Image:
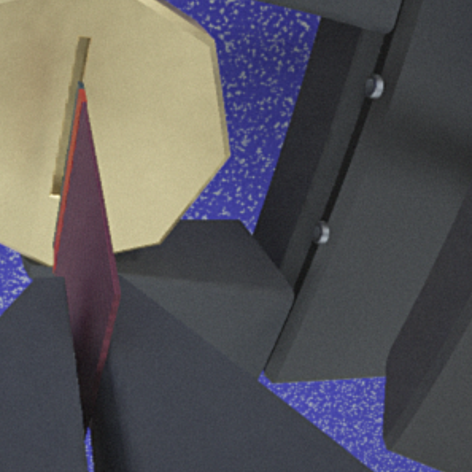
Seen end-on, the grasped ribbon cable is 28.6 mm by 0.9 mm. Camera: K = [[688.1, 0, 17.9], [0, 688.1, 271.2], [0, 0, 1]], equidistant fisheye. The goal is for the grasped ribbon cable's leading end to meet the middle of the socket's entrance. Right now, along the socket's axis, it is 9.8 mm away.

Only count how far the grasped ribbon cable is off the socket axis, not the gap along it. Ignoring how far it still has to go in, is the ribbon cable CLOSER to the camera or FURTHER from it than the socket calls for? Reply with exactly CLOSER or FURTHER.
FURTHER

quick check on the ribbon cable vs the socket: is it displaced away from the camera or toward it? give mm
away from the camera, 4 mm

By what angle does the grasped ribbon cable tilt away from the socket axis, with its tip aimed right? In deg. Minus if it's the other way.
0.9

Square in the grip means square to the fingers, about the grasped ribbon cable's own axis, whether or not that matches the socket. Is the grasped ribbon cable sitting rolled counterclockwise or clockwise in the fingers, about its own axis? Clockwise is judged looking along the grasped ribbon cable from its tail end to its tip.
Clockwise

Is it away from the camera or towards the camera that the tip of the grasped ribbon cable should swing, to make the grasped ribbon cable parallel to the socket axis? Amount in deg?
Towards, 2.1°

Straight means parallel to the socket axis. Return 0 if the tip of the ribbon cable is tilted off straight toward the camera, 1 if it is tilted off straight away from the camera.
1
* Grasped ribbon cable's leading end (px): (67, 166)
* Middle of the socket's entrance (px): (69, 120)
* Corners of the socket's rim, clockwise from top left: (79, 37), (90, 38), (61, 196), (50, 195)
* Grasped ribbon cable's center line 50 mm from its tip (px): (82, 370)
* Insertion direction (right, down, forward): [0.01, -0.56, 0.83]
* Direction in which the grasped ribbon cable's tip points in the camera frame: [0.03, -0.53, 0.85]
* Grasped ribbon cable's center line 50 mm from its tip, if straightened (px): (92, 383)
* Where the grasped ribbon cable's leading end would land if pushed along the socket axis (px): (64, 142)
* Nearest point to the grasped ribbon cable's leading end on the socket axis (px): (73, 143)
